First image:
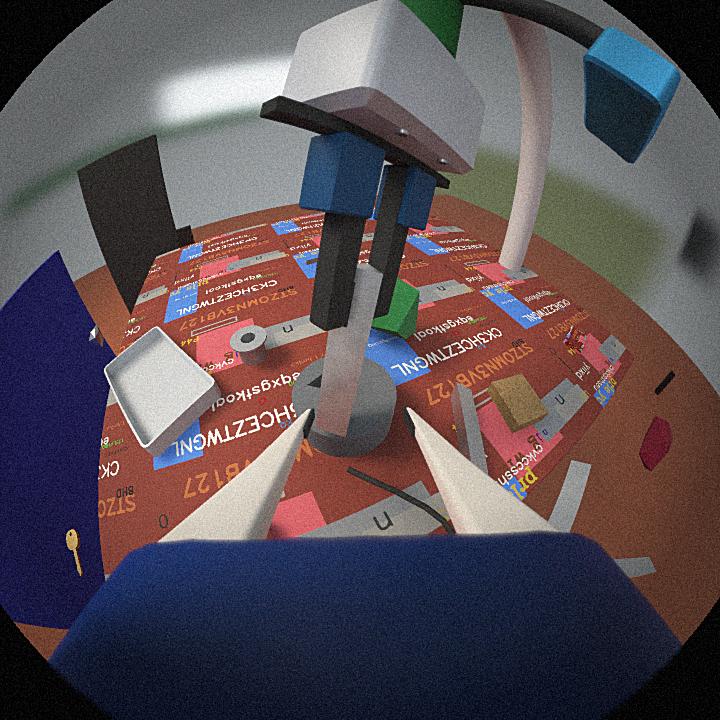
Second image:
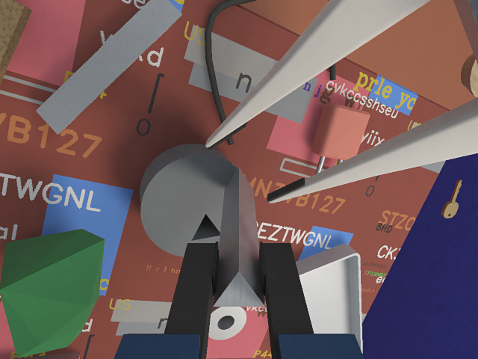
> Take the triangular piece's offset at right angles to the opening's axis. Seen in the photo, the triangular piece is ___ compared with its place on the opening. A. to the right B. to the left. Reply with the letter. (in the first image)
A
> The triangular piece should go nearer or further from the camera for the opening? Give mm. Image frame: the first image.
Further, 42.9 mm.
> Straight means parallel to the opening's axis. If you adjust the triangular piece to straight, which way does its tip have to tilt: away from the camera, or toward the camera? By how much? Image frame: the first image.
Away from the camera, 14 degrees
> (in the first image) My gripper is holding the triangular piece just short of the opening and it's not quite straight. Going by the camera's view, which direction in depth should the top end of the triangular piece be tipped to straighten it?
Toward the camera
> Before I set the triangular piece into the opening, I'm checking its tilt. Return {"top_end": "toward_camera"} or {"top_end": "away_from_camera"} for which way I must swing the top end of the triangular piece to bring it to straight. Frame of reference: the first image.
{"top_end": "toward_camera"}
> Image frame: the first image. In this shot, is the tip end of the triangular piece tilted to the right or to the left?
It's tilted to the left.
